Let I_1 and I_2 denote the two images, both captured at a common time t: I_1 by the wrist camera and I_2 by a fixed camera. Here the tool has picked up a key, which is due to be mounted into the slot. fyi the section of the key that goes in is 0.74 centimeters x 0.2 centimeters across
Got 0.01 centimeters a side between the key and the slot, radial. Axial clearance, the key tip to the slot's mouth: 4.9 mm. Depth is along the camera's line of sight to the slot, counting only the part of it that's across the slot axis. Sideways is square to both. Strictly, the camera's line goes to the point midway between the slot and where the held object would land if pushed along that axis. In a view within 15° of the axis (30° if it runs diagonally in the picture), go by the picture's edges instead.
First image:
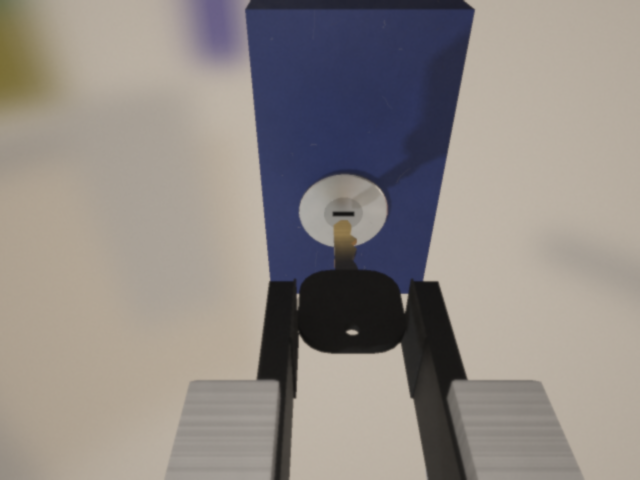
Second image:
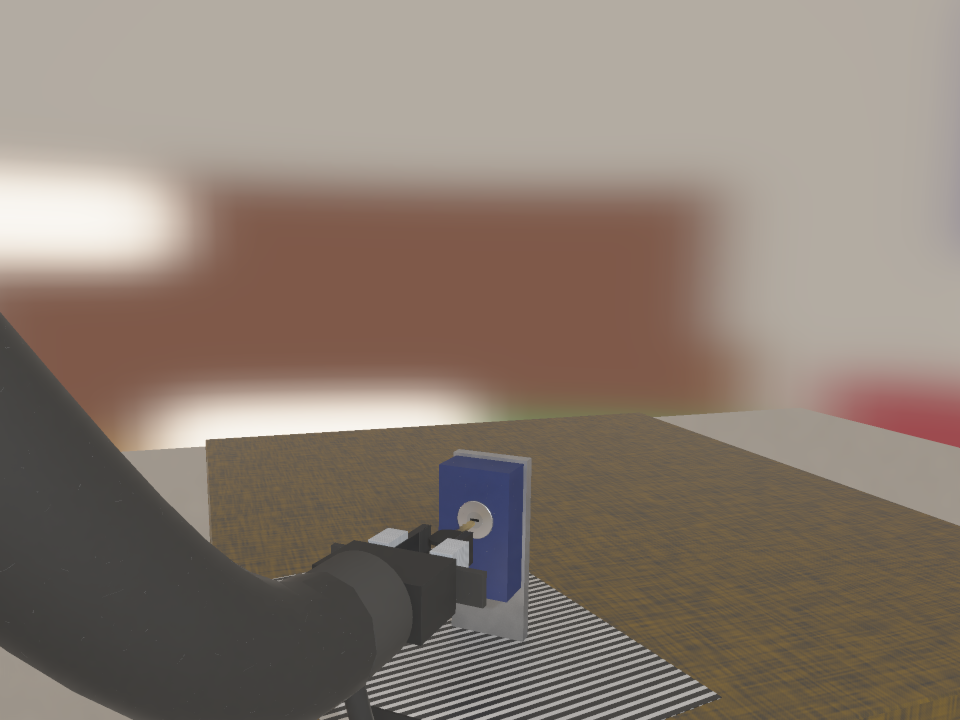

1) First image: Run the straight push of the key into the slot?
Yes. It's lined up and straight, so guide it straight in.
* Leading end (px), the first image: [344, 222]
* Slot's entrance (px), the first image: [343, 213]
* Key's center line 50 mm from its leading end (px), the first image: [352, 339]
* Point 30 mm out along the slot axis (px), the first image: [347, 272]
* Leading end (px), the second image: [472, 522]
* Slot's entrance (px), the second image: [474, 520]
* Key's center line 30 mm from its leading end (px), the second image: [455, 534]
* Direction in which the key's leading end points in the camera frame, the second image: [0.40, -0.11, 0.91]
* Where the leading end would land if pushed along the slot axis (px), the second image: [474, 520]
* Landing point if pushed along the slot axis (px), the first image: [343, 213]
